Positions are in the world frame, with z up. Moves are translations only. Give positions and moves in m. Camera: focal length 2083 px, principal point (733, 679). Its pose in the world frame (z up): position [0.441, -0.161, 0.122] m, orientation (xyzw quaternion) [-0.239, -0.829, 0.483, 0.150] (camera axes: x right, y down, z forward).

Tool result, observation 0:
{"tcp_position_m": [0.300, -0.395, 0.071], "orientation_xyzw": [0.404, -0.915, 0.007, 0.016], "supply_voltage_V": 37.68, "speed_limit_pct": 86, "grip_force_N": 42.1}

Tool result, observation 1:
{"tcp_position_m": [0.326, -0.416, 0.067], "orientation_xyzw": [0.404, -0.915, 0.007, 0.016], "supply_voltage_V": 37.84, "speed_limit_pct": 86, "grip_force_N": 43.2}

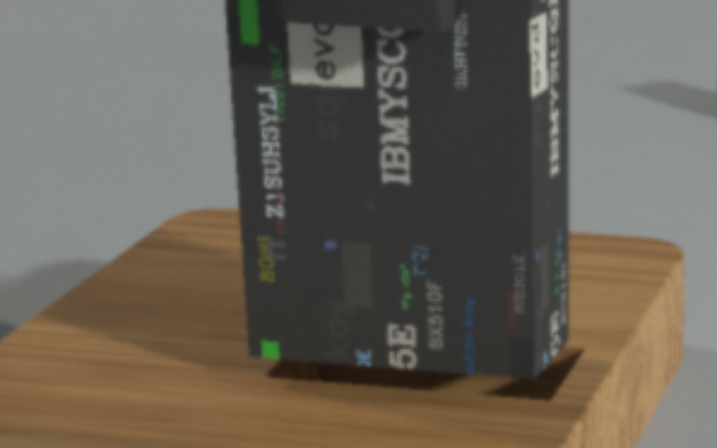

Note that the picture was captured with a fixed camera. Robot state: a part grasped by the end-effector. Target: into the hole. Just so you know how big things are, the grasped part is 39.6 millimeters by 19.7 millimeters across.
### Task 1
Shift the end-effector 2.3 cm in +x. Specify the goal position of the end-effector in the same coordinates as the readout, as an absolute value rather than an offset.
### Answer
[0.349, -0.416, 0.067]

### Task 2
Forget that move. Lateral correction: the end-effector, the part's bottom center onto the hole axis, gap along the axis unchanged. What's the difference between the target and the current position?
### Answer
[-0.002, -0.001, 0.000]

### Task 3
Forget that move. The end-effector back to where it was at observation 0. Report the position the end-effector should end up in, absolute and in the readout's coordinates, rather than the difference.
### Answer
[0.300, -0.395, 0.071]
